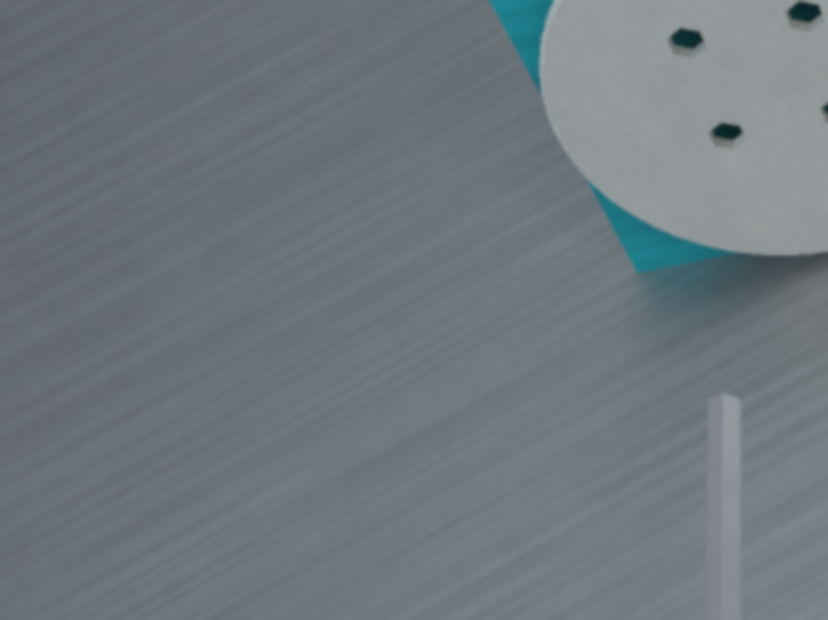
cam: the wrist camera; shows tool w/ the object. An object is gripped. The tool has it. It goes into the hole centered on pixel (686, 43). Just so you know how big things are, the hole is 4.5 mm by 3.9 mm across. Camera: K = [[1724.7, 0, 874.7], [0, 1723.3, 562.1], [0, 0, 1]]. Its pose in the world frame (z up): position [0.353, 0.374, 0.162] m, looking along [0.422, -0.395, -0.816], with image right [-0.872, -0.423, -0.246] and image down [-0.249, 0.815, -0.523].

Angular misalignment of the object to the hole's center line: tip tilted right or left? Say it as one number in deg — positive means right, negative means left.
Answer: -1
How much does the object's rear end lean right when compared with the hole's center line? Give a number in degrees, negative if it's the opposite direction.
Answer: +1
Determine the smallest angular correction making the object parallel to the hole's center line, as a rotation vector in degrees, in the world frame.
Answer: [-1, 0, -1]
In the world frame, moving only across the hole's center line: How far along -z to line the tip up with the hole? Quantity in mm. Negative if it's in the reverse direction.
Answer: -10.2
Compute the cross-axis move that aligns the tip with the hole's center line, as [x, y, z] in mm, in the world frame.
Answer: [1.9, 1.0, 10.2]
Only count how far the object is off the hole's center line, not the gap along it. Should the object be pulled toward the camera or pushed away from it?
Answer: pulled
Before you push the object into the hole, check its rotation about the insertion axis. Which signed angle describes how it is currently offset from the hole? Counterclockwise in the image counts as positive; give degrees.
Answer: -12°
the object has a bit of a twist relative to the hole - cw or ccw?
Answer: cw
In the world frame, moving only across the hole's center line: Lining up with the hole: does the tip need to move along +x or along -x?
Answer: +x
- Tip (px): [724, 403]
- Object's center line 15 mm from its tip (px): [724, 521]
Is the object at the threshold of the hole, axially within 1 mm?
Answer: No
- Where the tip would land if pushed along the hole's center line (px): [732, 106]
